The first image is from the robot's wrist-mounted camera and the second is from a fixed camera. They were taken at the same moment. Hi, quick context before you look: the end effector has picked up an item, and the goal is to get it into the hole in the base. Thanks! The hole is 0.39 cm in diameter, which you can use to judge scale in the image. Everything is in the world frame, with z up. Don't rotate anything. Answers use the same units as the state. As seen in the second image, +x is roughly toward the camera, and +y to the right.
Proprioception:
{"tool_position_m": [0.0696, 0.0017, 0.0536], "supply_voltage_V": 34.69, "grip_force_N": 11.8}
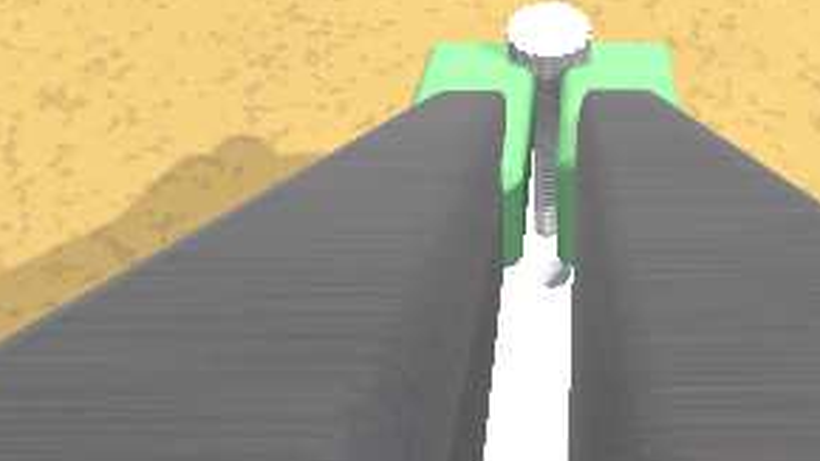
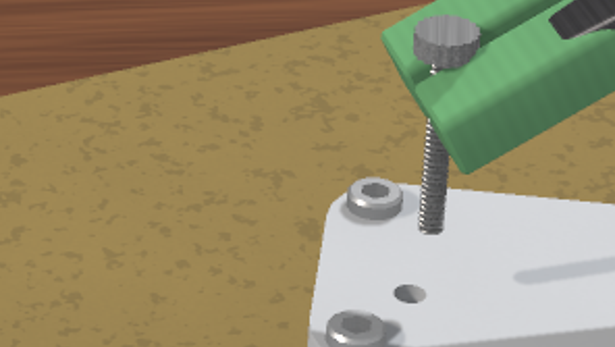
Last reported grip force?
11.8 N
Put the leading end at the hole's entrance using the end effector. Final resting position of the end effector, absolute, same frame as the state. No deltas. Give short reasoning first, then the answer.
Now at [0.0696, 0.0017, 0.0536]
Move by [0.0005, -0.0016, -0.0087]
x: 0.0696 + 0.0005 = 0.0701
y: 0.0017 - 0.0016 = 0.0001
z: 0.0536 - 0.0087 = 0.0449
Answer: [0.0701, 0.0001, 0.0449]
